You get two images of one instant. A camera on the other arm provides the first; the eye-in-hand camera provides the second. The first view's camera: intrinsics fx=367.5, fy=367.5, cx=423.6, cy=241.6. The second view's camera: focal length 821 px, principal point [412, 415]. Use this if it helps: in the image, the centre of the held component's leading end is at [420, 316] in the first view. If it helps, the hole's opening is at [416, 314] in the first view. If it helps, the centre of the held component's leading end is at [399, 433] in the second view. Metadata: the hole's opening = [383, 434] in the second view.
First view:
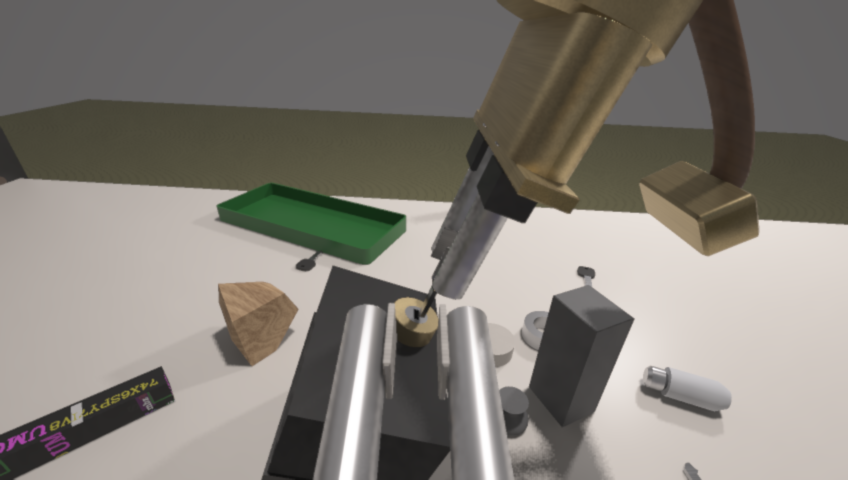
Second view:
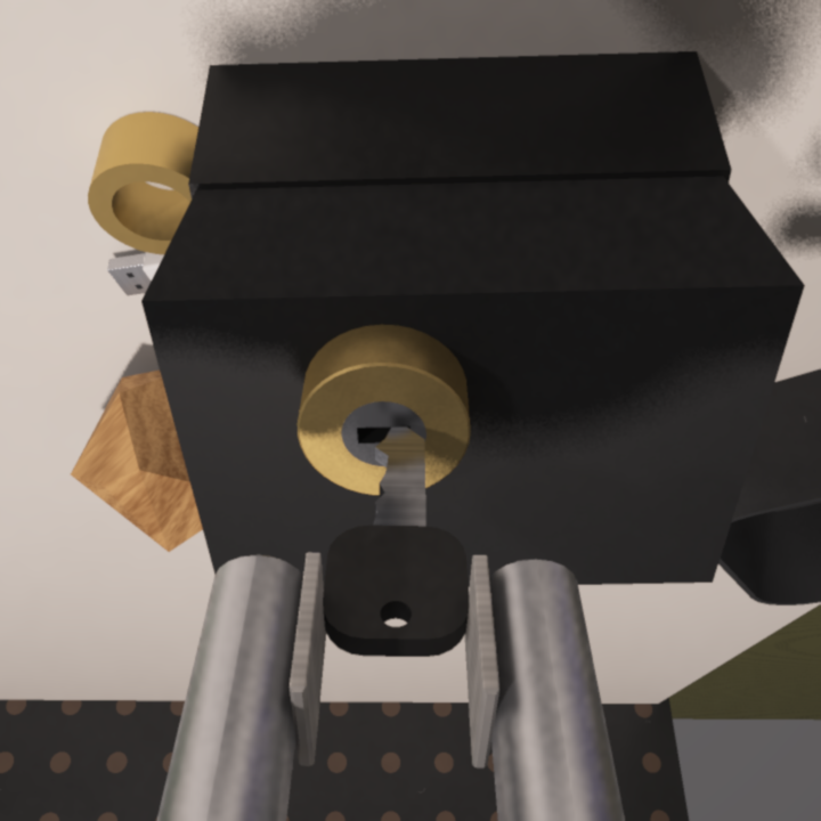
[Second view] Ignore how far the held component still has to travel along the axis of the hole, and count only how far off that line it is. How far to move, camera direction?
1.9 mm away from the camera.

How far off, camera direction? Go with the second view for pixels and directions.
1.9 mm too close to the camera.

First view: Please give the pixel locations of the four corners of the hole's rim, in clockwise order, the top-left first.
[413, 308], [418, 310], [419, 320], [413, 318]

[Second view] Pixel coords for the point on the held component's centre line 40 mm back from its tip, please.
[395, 641]

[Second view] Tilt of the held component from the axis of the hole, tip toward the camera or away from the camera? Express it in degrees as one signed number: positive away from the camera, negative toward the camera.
-1

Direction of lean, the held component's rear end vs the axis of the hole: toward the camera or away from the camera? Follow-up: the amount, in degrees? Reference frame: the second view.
away, 1°

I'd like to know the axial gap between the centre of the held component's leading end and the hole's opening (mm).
1.7 mm

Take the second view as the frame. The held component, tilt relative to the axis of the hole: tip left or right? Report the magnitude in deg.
0°

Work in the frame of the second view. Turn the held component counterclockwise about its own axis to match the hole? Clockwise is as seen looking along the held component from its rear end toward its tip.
yes

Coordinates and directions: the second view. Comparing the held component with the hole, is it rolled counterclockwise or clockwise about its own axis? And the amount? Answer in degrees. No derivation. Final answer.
clockwise, 3°

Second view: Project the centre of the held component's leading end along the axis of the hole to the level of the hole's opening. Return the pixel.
[399, 426]

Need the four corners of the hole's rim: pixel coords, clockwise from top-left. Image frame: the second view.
[356, 427], [410, 426], [410, 442], [358, 443]

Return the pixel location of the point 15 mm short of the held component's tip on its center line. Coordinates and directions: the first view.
[430, 296]

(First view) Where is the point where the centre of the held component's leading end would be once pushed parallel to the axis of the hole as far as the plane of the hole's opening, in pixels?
[419, 318]

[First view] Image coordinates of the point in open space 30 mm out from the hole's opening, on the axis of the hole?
[437, 274]

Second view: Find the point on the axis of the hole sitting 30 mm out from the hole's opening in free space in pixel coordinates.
[378, 575]
